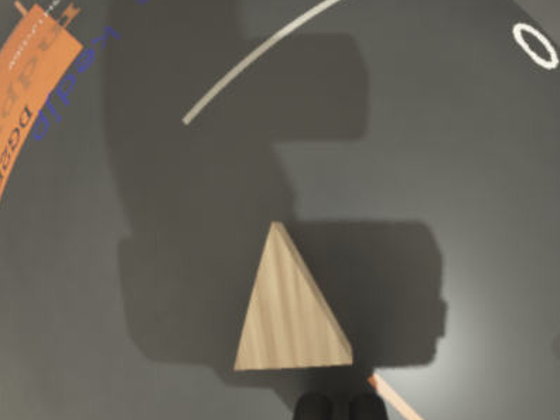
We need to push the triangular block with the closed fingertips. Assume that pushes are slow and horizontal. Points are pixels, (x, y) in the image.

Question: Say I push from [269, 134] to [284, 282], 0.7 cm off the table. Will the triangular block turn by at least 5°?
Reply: No.

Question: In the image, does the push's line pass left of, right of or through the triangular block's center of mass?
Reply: Through it

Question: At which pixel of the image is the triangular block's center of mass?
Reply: [288, 316]
